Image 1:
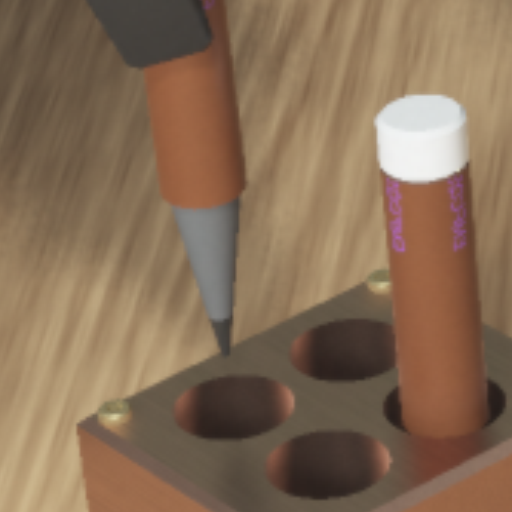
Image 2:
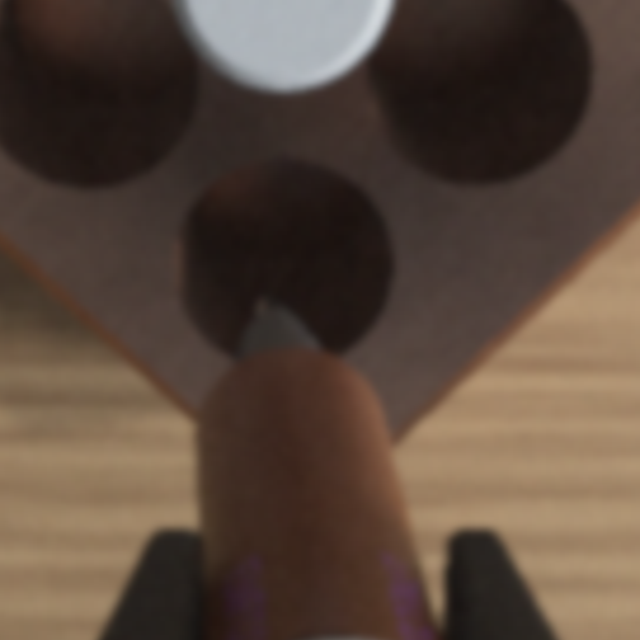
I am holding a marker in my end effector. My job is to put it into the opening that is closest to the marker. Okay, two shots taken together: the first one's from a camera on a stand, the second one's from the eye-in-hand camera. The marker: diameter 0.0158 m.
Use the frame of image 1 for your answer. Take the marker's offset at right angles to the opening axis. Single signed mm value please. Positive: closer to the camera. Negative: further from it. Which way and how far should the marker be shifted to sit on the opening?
2
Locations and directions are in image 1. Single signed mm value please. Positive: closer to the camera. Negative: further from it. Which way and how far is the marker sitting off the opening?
-2
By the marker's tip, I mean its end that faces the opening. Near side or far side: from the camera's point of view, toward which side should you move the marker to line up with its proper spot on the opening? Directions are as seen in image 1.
Near side
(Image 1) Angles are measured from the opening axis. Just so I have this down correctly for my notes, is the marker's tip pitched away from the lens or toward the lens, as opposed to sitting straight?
Away
